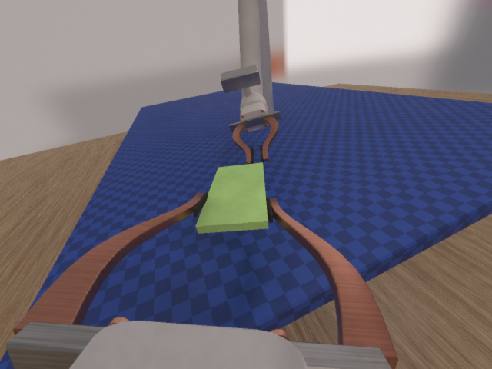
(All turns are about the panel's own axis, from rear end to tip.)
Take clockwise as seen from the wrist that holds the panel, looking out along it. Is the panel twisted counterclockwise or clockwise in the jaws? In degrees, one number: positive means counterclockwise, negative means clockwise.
11
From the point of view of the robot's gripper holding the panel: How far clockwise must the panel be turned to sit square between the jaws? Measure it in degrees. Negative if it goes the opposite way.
11
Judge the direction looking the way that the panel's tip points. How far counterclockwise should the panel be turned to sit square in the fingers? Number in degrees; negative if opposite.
-11
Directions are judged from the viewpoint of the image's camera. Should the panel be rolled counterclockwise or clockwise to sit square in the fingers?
clockwise
